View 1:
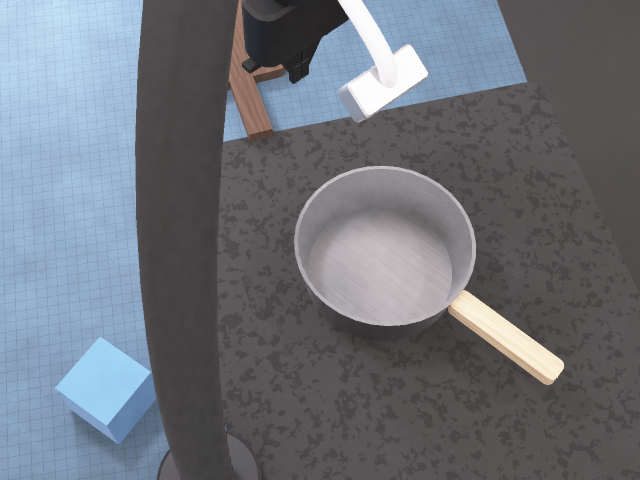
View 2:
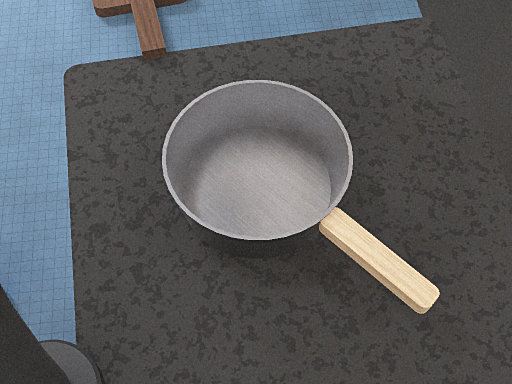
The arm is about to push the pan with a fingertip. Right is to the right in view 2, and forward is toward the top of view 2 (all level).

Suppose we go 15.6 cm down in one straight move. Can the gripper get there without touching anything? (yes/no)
yes
